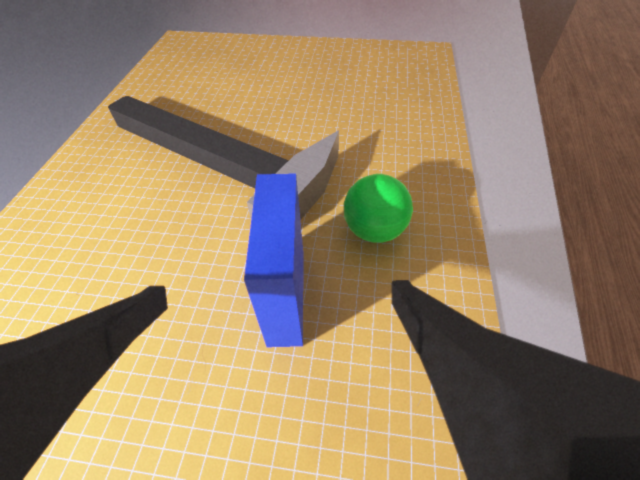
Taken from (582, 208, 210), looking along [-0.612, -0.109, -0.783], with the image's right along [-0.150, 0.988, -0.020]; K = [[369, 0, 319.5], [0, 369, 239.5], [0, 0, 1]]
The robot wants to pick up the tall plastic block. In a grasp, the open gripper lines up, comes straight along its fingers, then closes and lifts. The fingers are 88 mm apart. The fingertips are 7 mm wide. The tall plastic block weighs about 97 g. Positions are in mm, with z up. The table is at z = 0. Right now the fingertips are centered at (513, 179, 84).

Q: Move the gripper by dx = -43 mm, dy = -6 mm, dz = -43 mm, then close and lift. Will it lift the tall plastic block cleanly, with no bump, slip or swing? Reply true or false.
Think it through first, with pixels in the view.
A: Open fingertips: (214, 266) and (372, 263)
Their height above the table: 41 mm
Way in: clear.
The fingers overlap it by 43 mm from their tips.
Width at the pads: 24 mm
Once gripped, the pads press on it head-on.
Weight: about 97 g
Center of mass: (280, 263)
The pads can hold that.
Answer: true

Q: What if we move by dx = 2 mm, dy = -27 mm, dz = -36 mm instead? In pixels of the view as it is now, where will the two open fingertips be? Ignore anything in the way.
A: (137, 333) and (322, 329)

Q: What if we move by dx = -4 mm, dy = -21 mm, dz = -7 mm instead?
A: (130, 290) and (338, 285)

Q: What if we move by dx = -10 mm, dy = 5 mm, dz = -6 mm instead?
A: (192, 285) and (400, 280)
